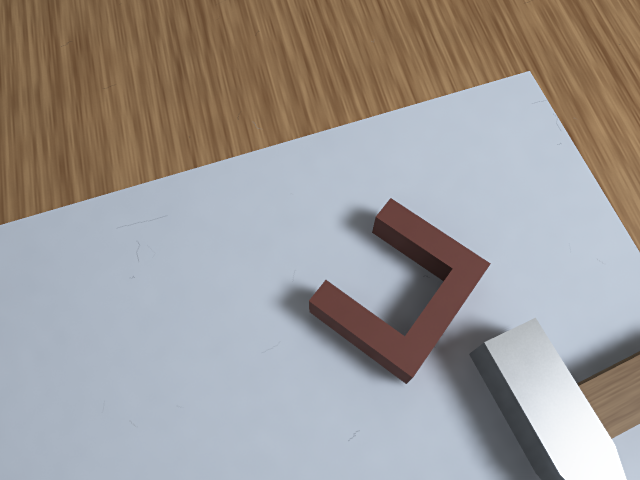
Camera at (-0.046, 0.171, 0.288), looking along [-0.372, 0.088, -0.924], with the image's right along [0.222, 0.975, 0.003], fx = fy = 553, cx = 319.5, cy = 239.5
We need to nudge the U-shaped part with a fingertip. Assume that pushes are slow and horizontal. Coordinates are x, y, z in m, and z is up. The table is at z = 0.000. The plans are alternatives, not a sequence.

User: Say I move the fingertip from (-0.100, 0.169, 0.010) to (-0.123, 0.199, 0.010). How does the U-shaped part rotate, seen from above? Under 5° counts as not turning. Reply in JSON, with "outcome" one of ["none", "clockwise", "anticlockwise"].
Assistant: {"outcome": "clockwise"}

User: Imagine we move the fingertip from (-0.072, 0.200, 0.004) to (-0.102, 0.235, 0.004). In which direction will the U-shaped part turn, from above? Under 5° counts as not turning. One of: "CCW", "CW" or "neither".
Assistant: CCW

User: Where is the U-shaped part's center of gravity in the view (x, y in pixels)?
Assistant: (408, 295)
